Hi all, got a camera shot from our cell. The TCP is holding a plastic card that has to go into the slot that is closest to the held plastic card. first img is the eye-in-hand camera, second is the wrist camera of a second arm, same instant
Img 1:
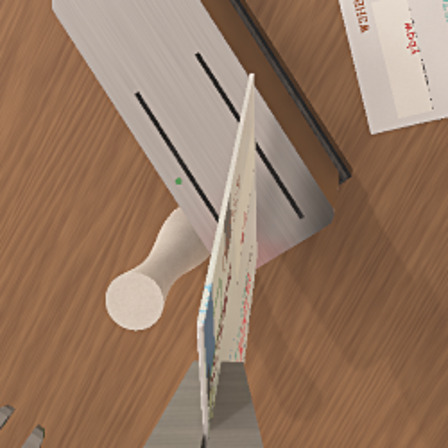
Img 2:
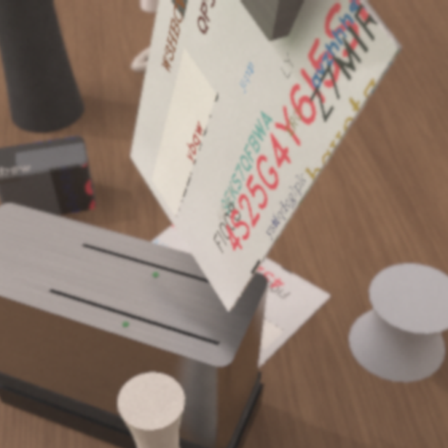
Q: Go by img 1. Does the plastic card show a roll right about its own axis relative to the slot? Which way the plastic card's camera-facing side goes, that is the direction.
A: Yes
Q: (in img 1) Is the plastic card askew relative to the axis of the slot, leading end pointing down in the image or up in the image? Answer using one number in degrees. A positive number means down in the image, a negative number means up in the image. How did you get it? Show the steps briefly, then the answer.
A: Leading end at [253, 170]
50 mm back along its center line: [233, 302]
If it were straight, that would be at [213, 221]
The difference has a component of 85.7 px down in the image
At about 5.11 px/mm, that's 85.7 / 5.11 = 16.8 mm
Its back end leans asin(16.8 / 50) = 20° that way, so its leading end points up in the image
Answer: -20
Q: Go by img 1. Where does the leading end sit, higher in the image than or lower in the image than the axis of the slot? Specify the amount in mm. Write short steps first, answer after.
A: Leading end at [253, 170], slot at [249, 136]
Gap along the axis ≈ 17.0 mm
Pushed straight in, it lands at [262, 158]
Its miss has a component of 21.9 px down in the image
Scale that way ≈ 3.55 px/mm
Offset = 21.9 / 3.55 = 6.2 mm
Answer: Lower, 6.2 mm
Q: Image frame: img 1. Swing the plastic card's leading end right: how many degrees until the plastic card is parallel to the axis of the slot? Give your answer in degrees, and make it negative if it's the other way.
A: +4
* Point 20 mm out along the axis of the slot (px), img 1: [237, 147]
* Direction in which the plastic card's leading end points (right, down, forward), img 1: [0.02, -0.42, 0.91]
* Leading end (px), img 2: [179, 231]
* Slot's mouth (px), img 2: [160, 267]
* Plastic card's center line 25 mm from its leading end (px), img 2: [199, 174]
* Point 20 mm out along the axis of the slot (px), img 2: [155, 216]
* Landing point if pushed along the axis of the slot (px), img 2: [181, 274]
